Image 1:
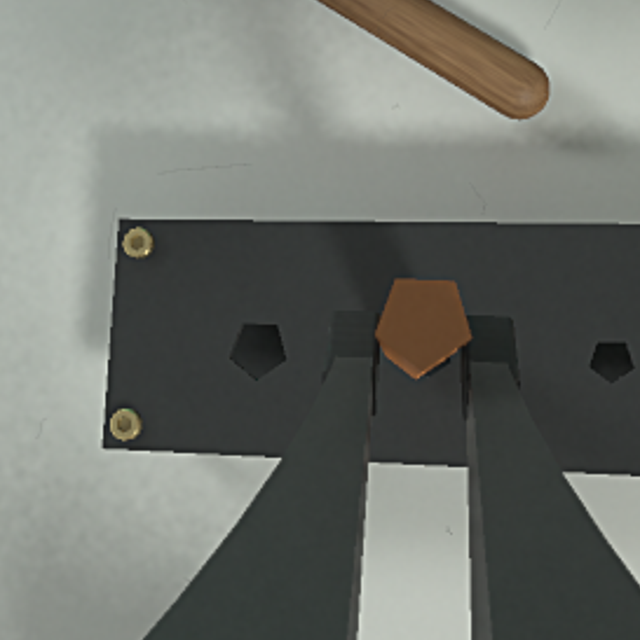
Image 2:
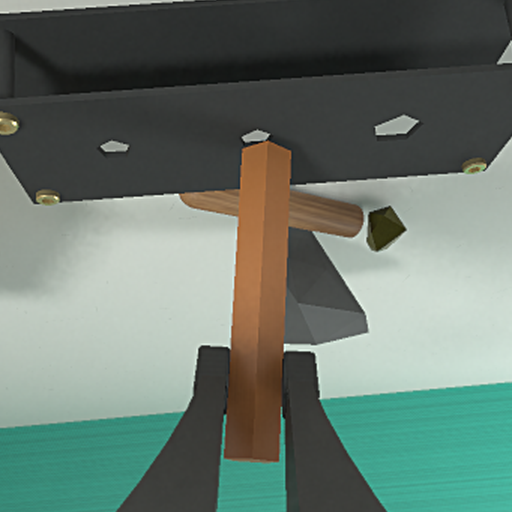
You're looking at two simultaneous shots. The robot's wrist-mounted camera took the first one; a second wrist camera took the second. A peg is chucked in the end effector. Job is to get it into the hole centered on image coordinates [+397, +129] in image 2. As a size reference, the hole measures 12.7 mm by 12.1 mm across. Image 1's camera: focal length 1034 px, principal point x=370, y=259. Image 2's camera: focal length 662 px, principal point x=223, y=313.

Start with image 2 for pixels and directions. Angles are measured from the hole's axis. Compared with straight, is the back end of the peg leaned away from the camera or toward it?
Toward the camera

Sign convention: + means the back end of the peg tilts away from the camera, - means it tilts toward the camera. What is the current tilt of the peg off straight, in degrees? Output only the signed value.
-2

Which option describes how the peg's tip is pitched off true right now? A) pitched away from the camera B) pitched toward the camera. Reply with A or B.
A

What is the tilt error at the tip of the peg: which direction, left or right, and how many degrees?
Right, 8°

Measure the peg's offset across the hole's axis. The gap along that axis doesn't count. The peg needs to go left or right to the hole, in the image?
Right

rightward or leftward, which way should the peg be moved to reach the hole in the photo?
rightward
